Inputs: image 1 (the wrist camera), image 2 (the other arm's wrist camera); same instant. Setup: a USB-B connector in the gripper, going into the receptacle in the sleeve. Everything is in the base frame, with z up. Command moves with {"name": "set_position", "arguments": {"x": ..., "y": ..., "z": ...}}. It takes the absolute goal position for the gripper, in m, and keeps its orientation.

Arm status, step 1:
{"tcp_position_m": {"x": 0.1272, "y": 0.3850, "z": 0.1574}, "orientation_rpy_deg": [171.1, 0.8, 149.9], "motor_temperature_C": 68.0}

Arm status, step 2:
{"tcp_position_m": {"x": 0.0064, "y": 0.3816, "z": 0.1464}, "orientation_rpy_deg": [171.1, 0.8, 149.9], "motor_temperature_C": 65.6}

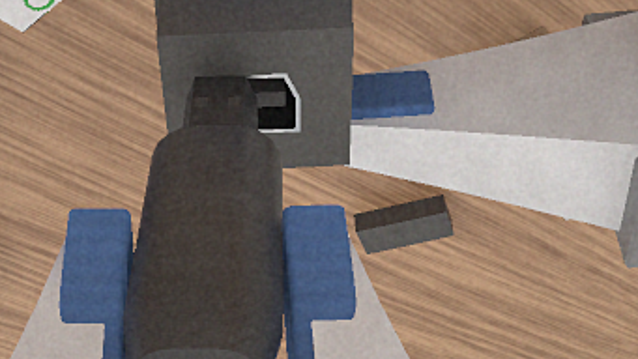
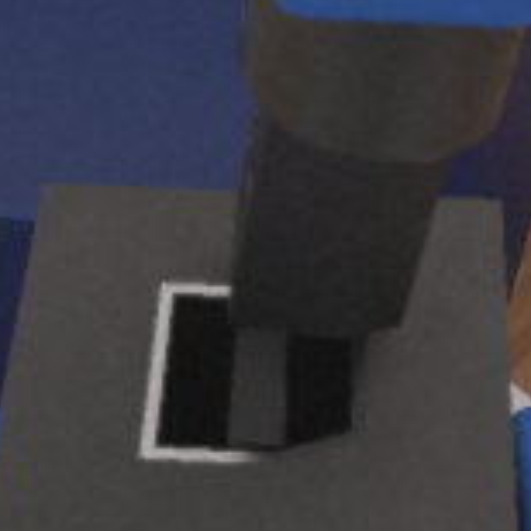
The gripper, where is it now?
{"x": 0.0064, "y": 0.3816, "z": 0.1464}
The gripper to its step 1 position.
{"name": "set_position", "arguments": {"x": 0.1272, "y": 0.3850, "z": 0.1574}}
